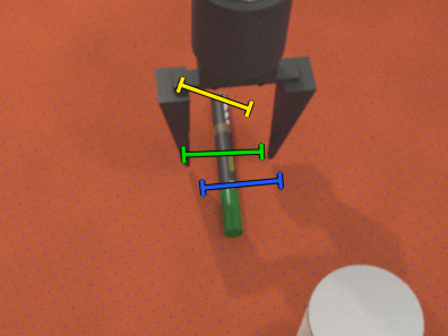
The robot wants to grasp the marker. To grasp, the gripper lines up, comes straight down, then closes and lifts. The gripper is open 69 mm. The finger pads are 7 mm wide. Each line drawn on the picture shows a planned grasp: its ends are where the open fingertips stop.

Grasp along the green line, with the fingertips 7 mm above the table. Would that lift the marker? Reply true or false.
true
